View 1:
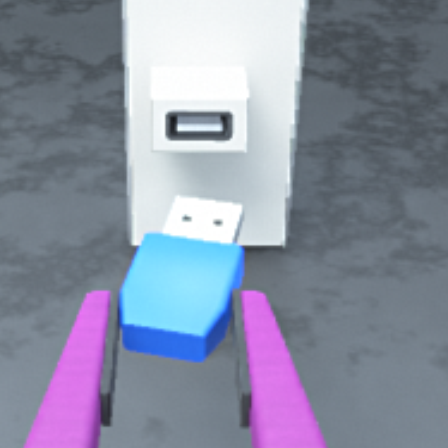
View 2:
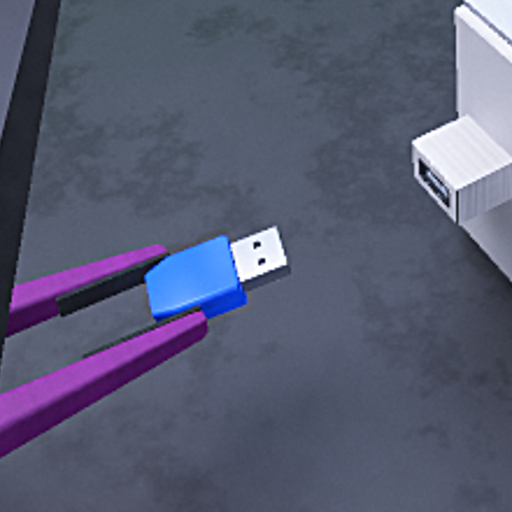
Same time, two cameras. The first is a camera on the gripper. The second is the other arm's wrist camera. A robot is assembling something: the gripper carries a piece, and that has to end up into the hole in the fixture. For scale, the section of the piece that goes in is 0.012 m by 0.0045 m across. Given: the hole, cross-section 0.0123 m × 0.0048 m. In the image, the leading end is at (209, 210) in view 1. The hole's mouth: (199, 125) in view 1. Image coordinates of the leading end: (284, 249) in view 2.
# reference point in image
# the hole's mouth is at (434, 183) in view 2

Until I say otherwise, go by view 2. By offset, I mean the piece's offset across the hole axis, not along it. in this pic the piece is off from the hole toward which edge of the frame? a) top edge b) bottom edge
a
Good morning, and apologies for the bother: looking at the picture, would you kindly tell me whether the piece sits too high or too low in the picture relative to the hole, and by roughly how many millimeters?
Too high, by 1.5 mm
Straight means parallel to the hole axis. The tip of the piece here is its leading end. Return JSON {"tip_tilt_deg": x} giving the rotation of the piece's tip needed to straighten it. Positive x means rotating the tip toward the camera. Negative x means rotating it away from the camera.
{"tip_tilt_deg": -16}
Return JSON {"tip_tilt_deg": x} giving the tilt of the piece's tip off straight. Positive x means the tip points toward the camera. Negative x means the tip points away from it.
{"tip_tilt_deg": 16}
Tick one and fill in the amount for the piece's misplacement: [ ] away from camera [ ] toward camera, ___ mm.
Toward camera, 3.4 mm
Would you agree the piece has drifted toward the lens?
Yes
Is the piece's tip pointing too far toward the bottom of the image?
Yes
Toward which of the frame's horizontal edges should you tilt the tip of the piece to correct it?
Toward the top edge
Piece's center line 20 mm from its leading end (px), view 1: (183, 286)
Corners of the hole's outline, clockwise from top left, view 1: (170, 115), (228, 115), (227, 136), (170, 135)
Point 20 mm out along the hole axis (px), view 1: (200, 168)
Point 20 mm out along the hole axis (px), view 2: (366, 216)
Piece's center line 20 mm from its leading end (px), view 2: (205, 280)
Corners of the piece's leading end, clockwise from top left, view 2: (276, 225), (281, 236), (292, 274), (287, 263)
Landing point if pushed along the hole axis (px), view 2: (436, 175)
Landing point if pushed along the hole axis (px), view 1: (204, 110)
